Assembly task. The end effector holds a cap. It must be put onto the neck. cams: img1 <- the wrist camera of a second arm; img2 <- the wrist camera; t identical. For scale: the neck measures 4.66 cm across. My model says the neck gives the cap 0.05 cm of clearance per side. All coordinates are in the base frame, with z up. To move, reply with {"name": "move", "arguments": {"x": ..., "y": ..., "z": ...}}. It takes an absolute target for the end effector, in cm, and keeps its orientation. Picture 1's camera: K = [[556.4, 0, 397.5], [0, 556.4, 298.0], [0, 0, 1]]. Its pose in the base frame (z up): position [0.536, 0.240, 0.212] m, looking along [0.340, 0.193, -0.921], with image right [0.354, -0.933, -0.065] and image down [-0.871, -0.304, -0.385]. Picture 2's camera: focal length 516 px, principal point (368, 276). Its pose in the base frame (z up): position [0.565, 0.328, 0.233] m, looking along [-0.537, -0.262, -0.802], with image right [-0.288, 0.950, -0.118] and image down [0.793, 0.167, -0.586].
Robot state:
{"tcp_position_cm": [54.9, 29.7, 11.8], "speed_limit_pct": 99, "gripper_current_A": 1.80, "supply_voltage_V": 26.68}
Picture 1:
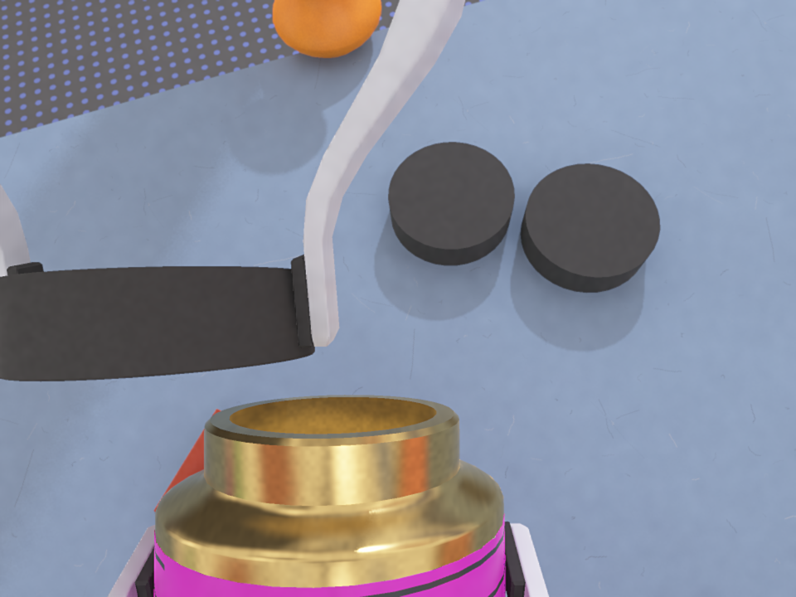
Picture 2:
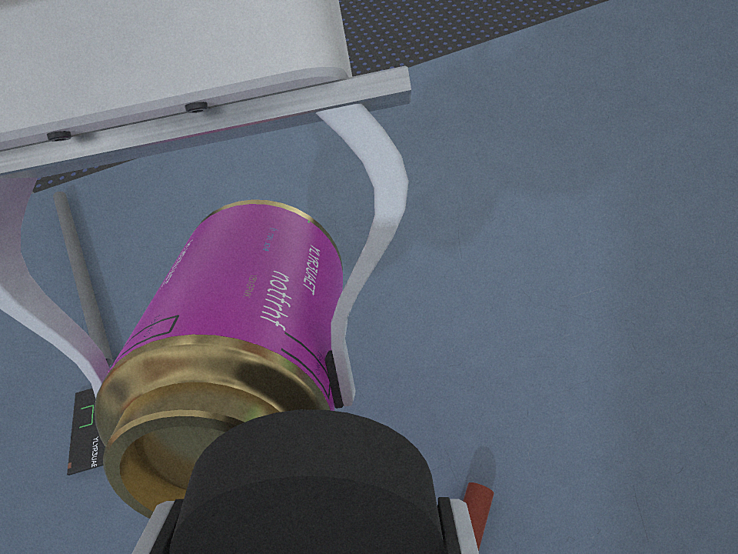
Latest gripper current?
1.80 A

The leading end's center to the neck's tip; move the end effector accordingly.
{"name": "move", "arguments": {"x": 55.2, "y": 26.7, "z": 11.0}}
